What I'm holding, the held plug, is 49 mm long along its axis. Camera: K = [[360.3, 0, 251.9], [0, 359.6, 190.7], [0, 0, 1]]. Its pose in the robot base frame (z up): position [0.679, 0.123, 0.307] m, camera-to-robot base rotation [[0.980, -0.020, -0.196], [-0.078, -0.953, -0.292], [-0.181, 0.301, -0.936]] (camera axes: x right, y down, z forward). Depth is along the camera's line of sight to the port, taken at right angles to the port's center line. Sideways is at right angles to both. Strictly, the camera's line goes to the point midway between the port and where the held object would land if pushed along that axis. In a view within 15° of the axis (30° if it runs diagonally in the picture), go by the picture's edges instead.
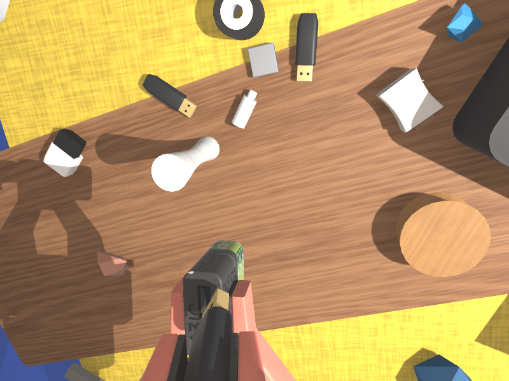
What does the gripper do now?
Swing the held plug's back end 14° left, pivoting on its tip. Roll it 30° counterclockwise, as seen from its back end. Shift the held plug 3.7 mm left and 4.4 mm away from the camera. Then slide it straight in.
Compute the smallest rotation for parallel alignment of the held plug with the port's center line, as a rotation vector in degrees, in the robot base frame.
[-8, -11, 2]
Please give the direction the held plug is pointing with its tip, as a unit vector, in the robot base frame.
[-0.21, -0.01, -0.98]
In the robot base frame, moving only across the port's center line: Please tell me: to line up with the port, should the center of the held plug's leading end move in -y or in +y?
-y
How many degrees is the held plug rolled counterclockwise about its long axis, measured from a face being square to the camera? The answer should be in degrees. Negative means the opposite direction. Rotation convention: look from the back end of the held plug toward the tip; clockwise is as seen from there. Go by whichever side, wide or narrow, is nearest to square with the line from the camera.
-21
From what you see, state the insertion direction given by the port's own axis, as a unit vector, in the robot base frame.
[-0.02, -0.15, -0.99]
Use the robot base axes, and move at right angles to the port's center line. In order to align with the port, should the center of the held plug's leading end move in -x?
Yes
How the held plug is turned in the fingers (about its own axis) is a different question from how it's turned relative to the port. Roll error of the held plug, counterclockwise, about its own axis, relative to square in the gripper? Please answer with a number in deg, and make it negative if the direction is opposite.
-30
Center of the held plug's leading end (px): [215, 304]
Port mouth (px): [204, 302]
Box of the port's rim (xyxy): [197, 285, 211, 318]
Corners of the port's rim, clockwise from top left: [197, 285], [210, 286], [211, 318], [198, 317]
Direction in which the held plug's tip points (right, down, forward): [-0.03, -0.29, 0.96]
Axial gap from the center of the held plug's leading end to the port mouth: 4.6 mm
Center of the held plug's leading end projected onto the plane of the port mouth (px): [219, 298]
